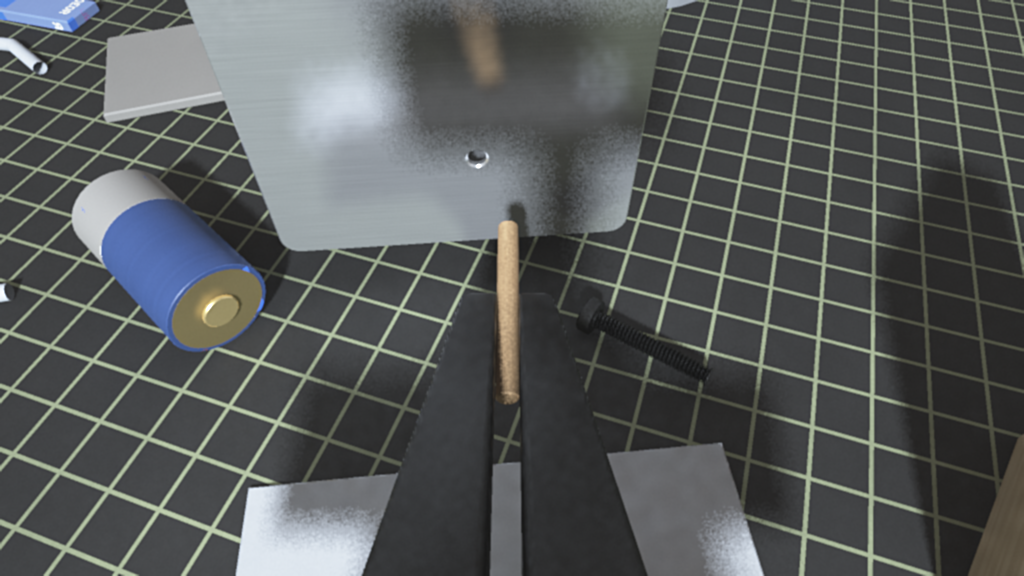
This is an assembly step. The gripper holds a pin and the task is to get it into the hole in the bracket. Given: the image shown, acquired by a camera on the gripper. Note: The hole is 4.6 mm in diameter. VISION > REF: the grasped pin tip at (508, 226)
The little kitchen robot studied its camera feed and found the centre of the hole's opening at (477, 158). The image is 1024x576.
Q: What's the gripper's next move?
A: Tilt the pin's tail end 5° right, pivoting on its tip. Move the pin 5 mm left and 2 mm away from the camera. Then push it straight in.
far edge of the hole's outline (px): (477, 166)
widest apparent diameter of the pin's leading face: 20 px
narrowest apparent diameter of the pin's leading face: 14 px
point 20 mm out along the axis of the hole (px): (482, 219)
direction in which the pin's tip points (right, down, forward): [0.00, -0.78, 0.63]
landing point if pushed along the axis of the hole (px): (499, 149)
